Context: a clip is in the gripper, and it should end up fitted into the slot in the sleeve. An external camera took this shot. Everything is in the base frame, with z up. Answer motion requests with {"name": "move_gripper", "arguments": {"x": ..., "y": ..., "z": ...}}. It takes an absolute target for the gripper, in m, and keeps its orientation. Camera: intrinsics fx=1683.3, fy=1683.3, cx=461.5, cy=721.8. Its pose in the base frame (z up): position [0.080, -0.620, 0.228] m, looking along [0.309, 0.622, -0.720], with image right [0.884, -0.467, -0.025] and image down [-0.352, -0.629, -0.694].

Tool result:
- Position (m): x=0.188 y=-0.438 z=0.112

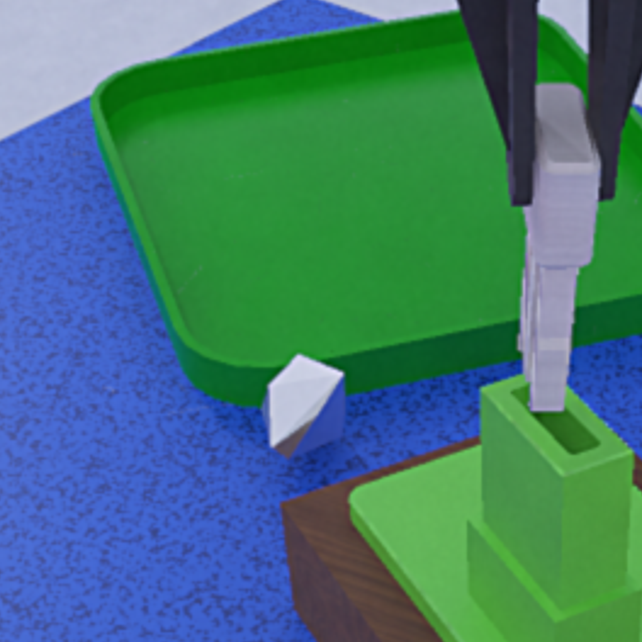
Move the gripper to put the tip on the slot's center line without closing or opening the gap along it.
{"name": "move_gripper", "arguments": {"x": 0.188, "y": -0.443, "z": 0.112}}
